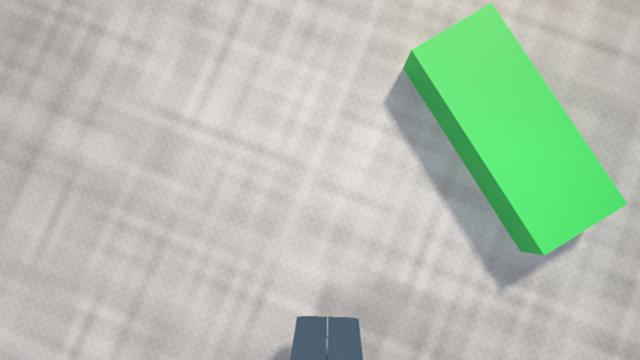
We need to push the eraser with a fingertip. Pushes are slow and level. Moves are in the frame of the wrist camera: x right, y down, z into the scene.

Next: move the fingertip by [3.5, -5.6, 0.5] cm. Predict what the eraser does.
It slides, and turns clockwise by about 30° (seen from above).

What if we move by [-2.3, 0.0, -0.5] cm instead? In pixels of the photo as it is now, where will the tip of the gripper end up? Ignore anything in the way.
[217, 345]

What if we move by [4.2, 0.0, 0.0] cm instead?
[520, 336]
